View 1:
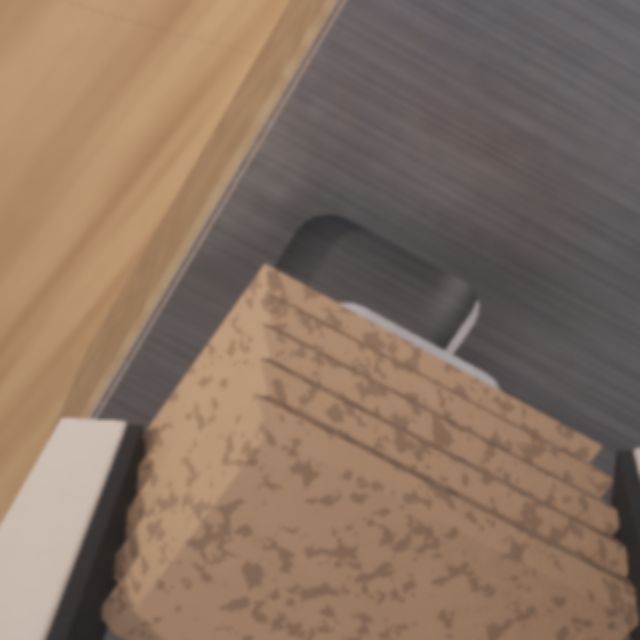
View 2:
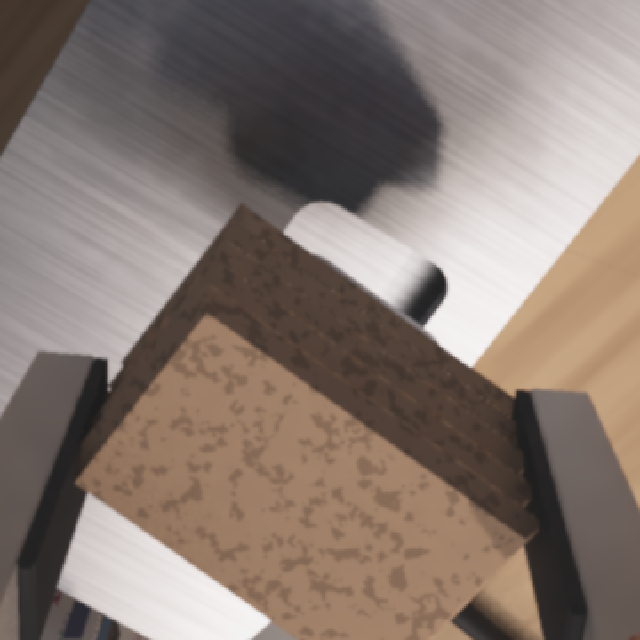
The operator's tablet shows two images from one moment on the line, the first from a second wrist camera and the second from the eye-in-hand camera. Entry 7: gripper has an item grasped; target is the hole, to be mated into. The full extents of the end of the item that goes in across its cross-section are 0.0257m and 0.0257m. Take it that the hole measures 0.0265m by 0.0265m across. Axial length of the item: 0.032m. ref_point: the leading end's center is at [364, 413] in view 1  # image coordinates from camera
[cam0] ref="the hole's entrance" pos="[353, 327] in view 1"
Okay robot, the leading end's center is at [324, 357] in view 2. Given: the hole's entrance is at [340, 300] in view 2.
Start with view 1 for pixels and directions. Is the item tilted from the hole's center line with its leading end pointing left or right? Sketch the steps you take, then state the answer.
Leading end at [364, 413]
30 mm back along its center line: [378, 613]
If it were straight, that would be at [356, 600]
The difference has a component of 22.1 px right
At about 10.43 px/mm, that's 22.1 / 10.43 = 2.1 mm
Its back end leans asin(2.1 / 30) = 4° that way, so its leading end points left
Answer: Left
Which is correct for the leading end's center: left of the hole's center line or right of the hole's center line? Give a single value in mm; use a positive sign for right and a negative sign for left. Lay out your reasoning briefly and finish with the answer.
Leading end at [364, 413], hole at [353, 327]
Gap along the axis ≈ 17.1 mm
Pushed straight in, it lands at [367, 335]
Its miss has a component of 14.5 px right
Scale that way ≈ 7.6 px/mm
Offset = 14.5 / 7.6 = 1.9 mm
Answer: 1.9
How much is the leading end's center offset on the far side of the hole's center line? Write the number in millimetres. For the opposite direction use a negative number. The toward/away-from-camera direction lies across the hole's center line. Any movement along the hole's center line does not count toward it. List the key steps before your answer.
View 1: leading end at [364, 413], hole at [353, 327]
View 2: leading end at [324, 357], hole at [340, 300]
Let g be the gap along the axis, d the offset away from view 1's camera, and s the offset to the right in view 1
s ≈ 1.9 mm
In view 1 it looks 9.8 mm out along the axis: 0.52 g + 0.85 d - 0.01 s = 9.8
In view 2 it looks 7.7 mm out along the axis: 0.51 g - 0.86 d - 0.04 s = 7.7
Solving: g = 17.1 mm, d = 1.1 mm
Answer: 1.1
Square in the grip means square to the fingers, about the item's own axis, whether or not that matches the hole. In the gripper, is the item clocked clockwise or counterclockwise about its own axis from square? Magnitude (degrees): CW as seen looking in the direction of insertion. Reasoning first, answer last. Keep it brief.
Across its leading end, its midline runs from [276, 367] to [448, 456]
Square in the fingers, that would run from [261, 413] to [466, 412]
So it's rolled about 32° clockwise
Answer: 32 degrees clockwise
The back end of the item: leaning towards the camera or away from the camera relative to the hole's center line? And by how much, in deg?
3 degrees away
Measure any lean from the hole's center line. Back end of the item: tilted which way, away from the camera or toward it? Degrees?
Away from the camera, 3°
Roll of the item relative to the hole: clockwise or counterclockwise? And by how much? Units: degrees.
3 degrees clockwise
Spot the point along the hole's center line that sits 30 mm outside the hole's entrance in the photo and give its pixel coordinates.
[344, 474]
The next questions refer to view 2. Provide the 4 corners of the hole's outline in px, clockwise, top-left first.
[312, 190], [461, 279], [366, 403], [222, 321]
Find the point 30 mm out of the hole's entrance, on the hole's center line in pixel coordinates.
[334, 424]
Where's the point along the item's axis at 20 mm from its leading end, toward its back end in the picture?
[306, 445]
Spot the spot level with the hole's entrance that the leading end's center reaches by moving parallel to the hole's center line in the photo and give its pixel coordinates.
[328, 293]
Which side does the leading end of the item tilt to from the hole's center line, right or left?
Right
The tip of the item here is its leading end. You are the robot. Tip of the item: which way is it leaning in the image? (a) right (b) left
a
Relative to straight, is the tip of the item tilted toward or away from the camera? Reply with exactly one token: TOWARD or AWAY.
AWAY
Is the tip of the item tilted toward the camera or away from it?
away
